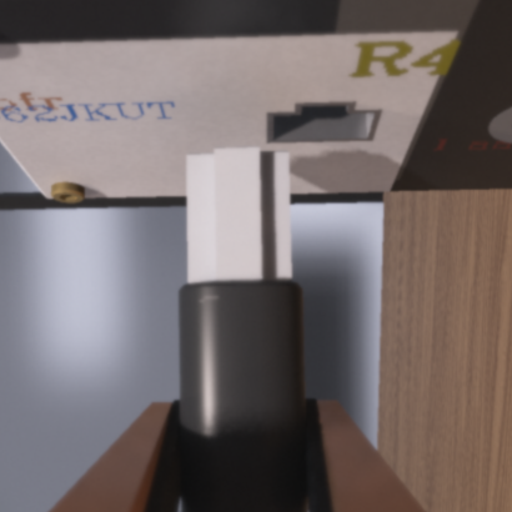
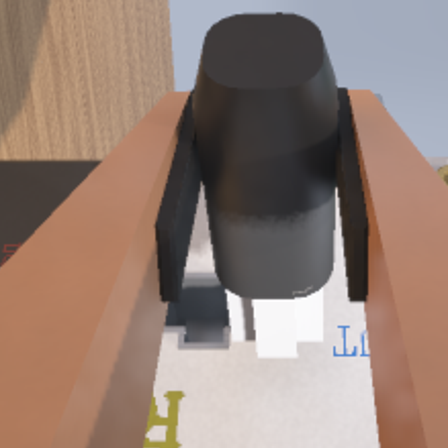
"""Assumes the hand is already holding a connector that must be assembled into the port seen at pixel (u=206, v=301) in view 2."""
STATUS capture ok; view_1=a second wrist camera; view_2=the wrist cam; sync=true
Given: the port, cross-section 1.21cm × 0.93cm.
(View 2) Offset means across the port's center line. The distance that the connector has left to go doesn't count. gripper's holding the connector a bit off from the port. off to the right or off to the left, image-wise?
to the right
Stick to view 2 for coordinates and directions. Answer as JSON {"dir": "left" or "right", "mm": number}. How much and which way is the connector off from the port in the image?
{"dir": "right", "mm": 9.3}
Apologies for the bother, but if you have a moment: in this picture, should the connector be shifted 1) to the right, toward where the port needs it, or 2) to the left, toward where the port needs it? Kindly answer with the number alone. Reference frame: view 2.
2
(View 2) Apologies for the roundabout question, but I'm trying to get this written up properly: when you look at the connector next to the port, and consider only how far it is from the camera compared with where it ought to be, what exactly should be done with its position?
Move it farther from the camera
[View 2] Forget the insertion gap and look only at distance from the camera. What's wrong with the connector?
Too close to the camera.
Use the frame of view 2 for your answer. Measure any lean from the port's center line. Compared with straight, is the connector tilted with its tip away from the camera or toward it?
It's tilted with its tip toward the camera.
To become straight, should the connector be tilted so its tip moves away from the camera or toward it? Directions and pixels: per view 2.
It should be tilted so its tip moves away from the camera.
